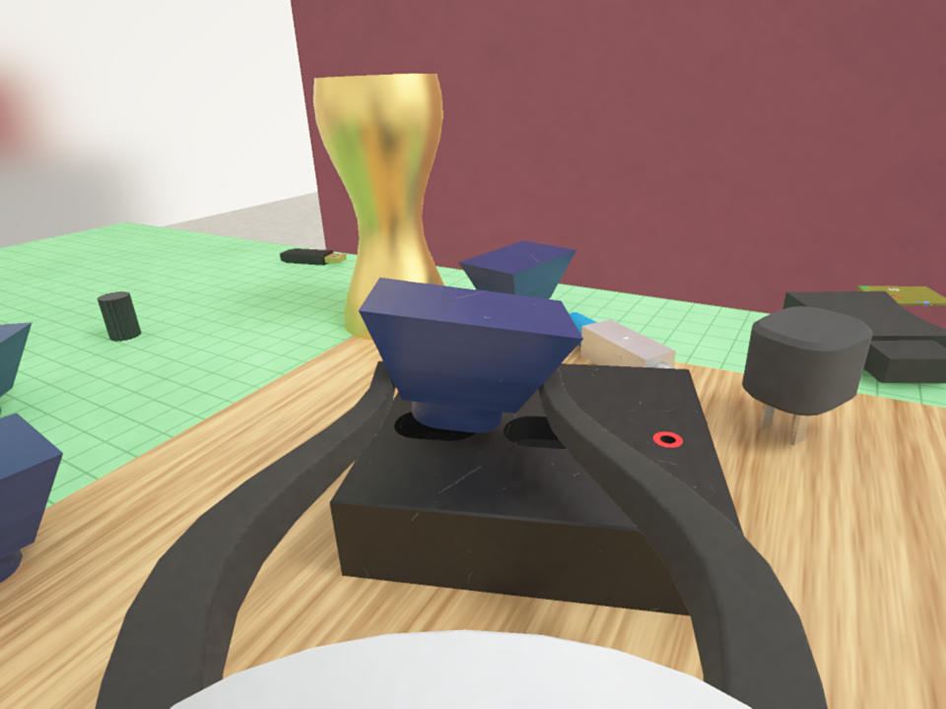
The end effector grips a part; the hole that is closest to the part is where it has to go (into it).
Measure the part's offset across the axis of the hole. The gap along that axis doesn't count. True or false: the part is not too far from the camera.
True

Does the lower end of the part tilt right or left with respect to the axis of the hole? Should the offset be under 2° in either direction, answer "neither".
left

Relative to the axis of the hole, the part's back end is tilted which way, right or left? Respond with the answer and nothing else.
right

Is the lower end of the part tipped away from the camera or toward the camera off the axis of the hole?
toward

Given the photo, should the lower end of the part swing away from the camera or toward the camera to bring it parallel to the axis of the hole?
away

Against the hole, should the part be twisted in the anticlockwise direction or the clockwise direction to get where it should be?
clockwise

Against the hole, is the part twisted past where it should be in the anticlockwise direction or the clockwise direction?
anticlockwise

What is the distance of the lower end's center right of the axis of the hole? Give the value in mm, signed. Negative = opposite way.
+5.9

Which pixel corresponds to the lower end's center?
x=456, y=417

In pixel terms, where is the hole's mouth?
x=437, y=424

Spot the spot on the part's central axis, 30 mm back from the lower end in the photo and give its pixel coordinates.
x=469, y=322

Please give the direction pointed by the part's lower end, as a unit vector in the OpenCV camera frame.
[-0.13, 0.93, 0.34]

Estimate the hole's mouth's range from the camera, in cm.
18.6 cm

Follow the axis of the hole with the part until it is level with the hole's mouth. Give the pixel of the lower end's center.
x=457, y=433

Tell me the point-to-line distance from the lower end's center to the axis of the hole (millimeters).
8.5 mm
